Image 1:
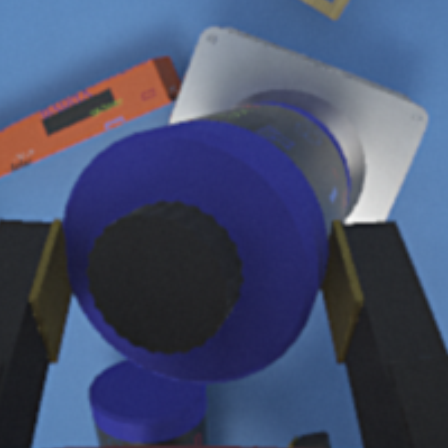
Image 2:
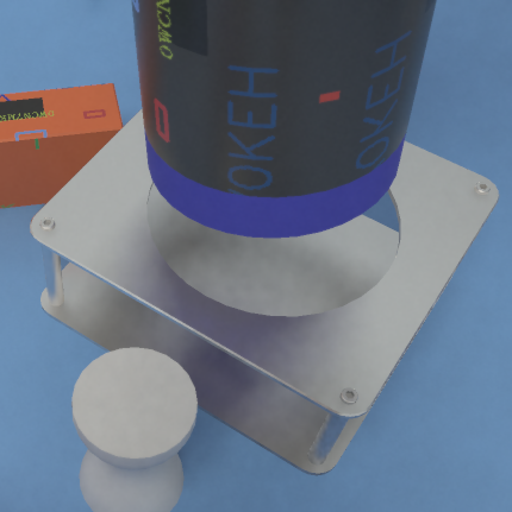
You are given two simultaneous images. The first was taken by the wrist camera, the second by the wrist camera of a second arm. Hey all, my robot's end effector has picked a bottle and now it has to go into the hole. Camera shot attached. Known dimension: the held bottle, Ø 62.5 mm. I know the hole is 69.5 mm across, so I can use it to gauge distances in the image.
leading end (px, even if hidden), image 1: (269,182)
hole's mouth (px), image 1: (283,171)
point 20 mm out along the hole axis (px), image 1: (280,184)
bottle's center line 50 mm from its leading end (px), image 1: (234,215)
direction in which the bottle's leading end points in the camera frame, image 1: [0.29, -0.04, 0.96]
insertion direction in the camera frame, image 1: [0.17, -0.10, 0.98]
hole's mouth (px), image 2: (272,211)
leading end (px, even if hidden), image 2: (270,155)
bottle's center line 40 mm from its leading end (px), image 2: (279,7)
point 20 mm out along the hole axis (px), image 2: (286,158)
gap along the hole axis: 19.6 mm
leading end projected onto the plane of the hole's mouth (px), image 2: (258,207)
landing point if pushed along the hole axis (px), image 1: (273,169)
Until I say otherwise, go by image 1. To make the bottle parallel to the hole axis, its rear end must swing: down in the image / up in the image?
down
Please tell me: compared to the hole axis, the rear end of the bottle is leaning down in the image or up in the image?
up
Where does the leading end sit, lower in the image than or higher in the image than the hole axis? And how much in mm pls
higher, 0.5 mm
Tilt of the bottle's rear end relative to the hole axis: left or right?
left
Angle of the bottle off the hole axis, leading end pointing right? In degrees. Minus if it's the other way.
7.5
